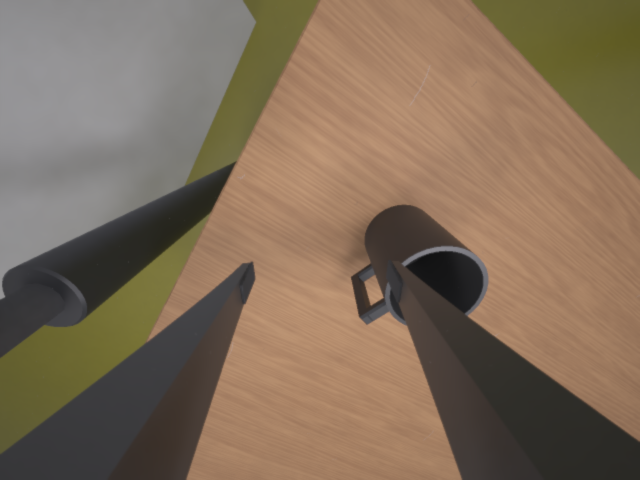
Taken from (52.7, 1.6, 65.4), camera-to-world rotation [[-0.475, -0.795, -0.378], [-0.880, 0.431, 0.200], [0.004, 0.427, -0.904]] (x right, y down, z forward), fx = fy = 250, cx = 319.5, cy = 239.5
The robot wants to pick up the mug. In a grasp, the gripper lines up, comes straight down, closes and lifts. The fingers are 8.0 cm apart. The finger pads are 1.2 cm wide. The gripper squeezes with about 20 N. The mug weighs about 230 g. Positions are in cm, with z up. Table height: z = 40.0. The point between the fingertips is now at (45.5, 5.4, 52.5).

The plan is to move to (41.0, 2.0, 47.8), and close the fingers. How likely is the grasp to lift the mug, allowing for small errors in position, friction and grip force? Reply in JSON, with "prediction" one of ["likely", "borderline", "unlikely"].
{"prediction": "likely"}

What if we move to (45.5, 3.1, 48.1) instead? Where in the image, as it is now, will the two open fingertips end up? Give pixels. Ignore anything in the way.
(293, 226) and (400, 225)

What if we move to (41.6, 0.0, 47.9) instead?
(352, 247) and (453, 246)

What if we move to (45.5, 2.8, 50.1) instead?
(294, 235) and (412, 233)

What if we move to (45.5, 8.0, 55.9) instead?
(196, 327) and (355, 325)

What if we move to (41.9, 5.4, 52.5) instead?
(286, 311) and (407, 310)

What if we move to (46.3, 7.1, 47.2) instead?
(246, 236) and (346, 235)

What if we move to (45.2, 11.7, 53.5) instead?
(170, 323) and (298, 321)

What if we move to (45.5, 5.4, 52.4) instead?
(254, 269) and (386, 267)
